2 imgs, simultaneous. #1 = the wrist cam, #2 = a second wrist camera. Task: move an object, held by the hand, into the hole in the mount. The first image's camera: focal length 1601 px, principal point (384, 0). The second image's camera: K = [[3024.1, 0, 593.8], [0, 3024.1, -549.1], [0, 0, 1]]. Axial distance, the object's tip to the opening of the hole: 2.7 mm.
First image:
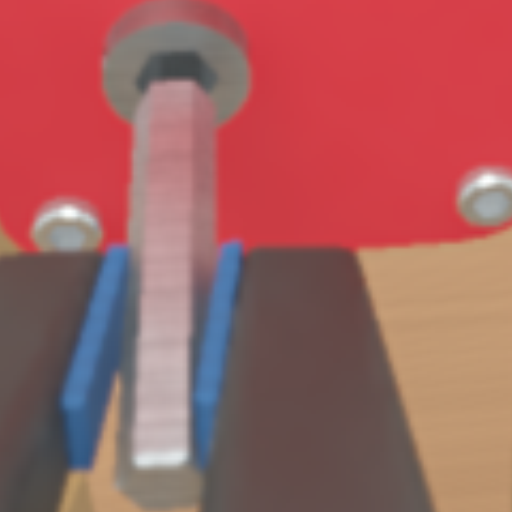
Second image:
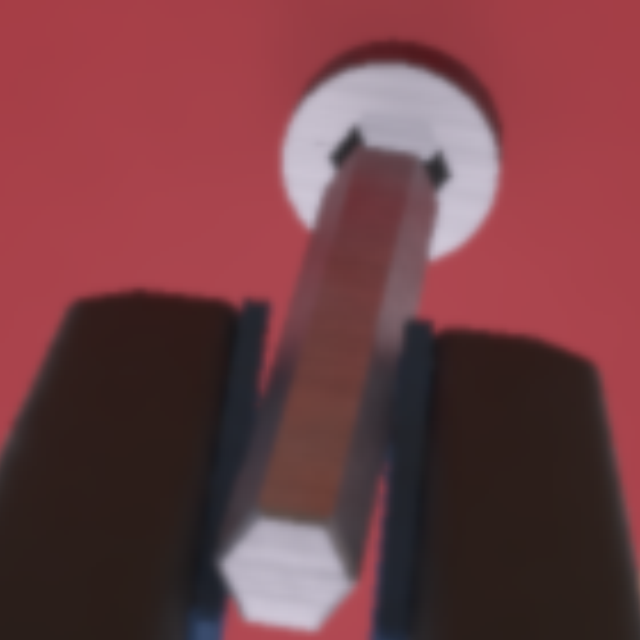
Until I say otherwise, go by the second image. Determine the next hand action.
It's lined up and straight, so guide it straight in.
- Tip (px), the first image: (176, 105)
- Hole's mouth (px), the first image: (176, 80)
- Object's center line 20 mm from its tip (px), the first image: (169, 325)
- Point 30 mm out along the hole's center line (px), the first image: (169, 424)
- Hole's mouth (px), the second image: (390, 166)
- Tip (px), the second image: (383, 192)
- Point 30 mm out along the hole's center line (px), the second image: (296, 511)
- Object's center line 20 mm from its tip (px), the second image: (326, 413)
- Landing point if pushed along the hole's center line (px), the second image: (390, 166)
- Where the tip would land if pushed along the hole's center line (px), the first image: (176, 80)
